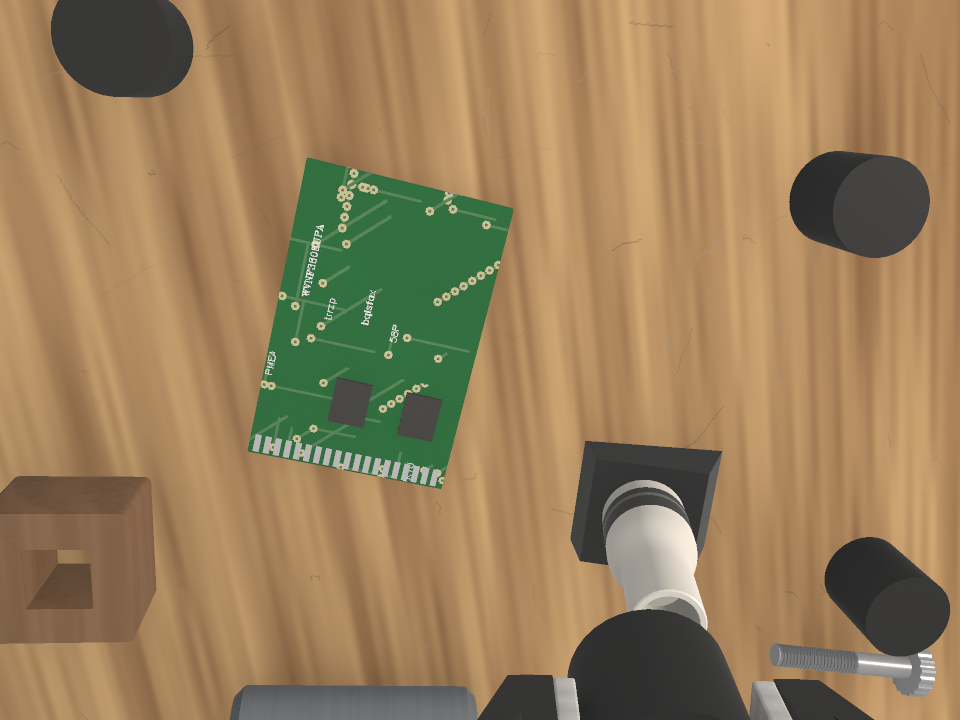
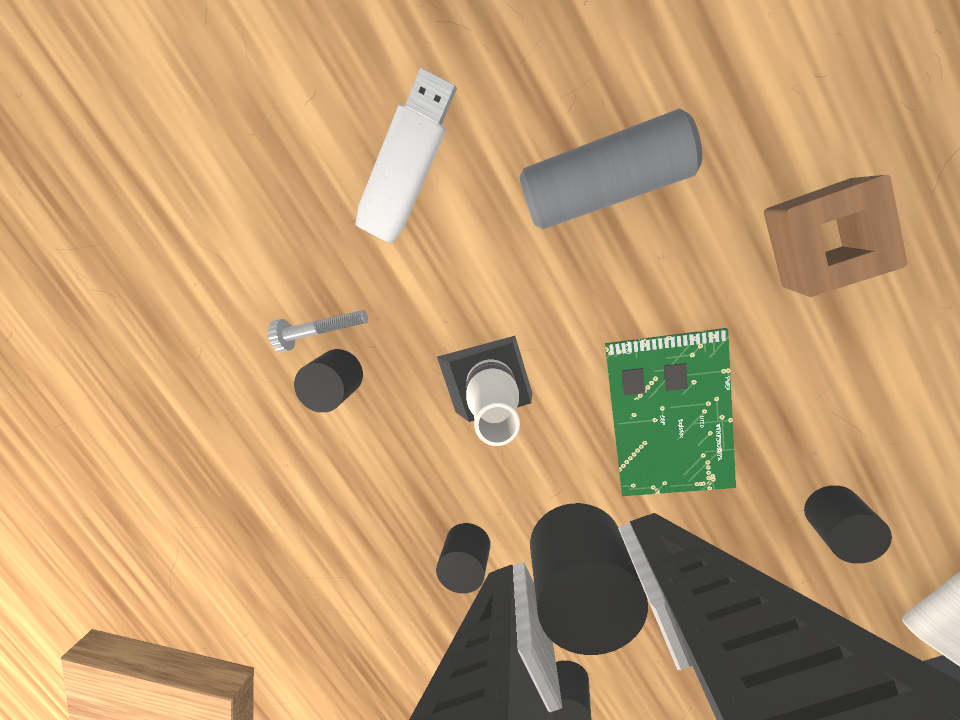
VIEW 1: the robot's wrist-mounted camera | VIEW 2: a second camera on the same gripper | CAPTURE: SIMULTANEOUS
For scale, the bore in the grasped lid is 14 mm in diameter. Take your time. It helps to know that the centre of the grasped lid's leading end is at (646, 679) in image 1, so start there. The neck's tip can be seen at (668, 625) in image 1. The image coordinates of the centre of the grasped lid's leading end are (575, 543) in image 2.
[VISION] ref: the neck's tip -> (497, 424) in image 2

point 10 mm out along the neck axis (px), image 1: (676, 660)
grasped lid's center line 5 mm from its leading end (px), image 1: (653, 706)
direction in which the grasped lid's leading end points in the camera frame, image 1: [0.02, -0.25, 0.97]
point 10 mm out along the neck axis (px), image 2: (499, 439)
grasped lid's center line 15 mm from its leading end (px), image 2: (588, 594)
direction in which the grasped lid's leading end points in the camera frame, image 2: [0.02, -0.25, 0.97]
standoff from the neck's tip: 38.6 mm
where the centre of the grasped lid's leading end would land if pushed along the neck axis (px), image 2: (546, 462)
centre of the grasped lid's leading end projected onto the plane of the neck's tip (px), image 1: (621, 533)
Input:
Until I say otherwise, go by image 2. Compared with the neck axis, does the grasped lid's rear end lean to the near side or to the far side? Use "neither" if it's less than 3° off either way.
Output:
neither
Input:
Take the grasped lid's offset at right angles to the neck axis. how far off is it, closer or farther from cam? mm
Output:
farther, 14.0 mm
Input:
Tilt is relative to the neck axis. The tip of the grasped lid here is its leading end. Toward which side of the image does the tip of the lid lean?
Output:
Right
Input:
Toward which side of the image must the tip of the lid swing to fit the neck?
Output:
Left
